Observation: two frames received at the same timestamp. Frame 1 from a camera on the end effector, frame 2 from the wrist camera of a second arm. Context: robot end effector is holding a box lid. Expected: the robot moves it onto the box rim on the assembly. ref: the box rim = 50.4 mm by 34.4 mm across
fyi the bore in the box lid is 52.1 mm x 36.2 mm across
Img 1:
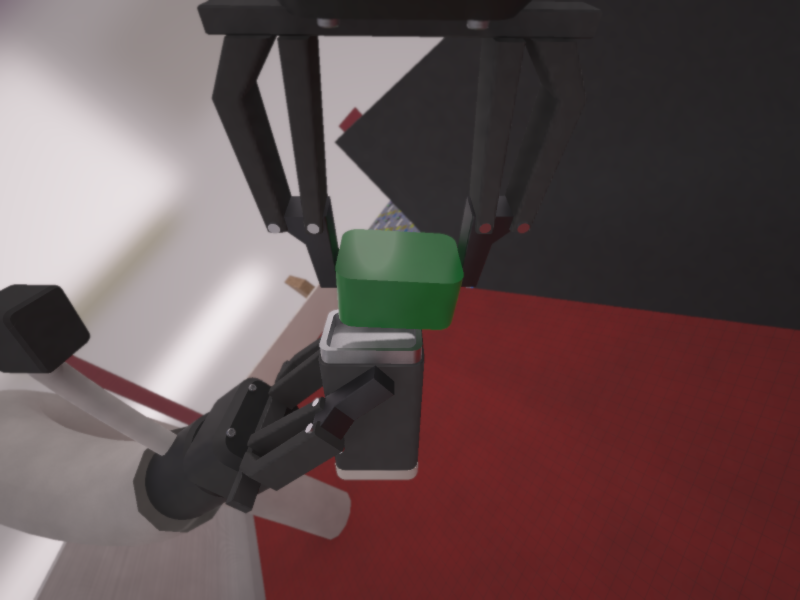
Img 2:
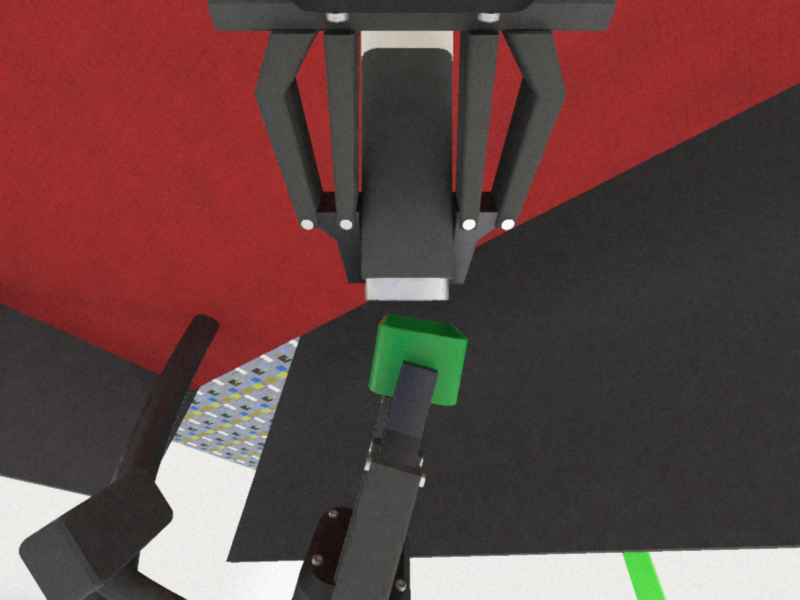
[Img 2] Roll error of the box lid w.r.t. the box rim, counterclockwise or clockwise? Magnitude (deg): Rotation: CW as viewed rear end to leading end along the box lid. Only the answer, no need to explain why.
Counterclockwise, 1 deg

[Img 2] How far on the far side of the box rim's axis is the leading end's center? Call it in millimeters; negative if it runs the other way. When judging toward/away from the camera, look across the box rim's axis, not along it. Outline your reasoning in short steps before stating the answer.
Img 2: leading end at (421,324), box rim at (406,300)
Img 1: leading end at (395,300), box rim at (372,328)
Let g be the gap along the axis, d the offset away from img 2's camera, and s the offset to the right in img 2
s ≈ 7.4 mm
In img 2 it looks 12.5 mm out along the axis: 1.0 g + 0.01 d = 12.5
In img 1 it looks 12.6 mm across the axis (right is positive): 1.0 d + 0.05 s = 12.6
Solving: g = 12.4 mm, d = 12.2 mm
So: 12.2

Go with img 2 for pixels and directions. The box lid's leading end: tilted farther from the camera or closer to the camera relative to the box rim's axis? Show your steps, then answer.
If it were straight, the box lid would be seen about 94° from end-on
It's seen about 97° from end-on
Its rear end leans 97 - 94 = 3° farther from the camera, so its leading end points closer to the camera
So: Closer

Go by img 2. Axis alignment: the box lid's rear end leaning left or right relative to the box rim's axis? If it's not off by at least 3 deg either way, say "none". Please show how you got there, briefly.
Leading end at (421,324)
10 mm back along its center line: (418,344)
If it were straight, that would be at (421,344)
The difference has a component of 3.3 px left
At about 1.98 px/mm, that's 3.3 / 1.98 = 1.7 mm
Its rear end leans asin(1.7 / 10) = 10° that way, so its leading end points right
So: Left

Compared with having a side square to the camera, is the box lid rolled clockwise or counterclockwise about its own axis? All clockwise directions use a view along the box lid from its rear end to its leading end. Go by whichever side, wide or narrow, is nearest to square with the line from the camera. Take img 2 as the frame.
Clockwise
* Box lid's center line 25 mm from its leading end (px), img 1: (399,261)
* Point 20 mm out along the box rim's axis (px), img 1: (371,296)
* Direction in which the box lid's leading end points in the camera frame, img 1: [-0.07, 0.74, 0.67]
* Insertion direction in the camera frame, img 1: [-0.01, 0.84, 0.54]
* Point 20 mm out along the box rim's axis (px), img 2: (406,342)
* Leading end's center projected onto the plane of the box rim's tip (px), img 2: (421,300)
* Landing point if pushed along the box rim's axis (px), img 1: (395,319)
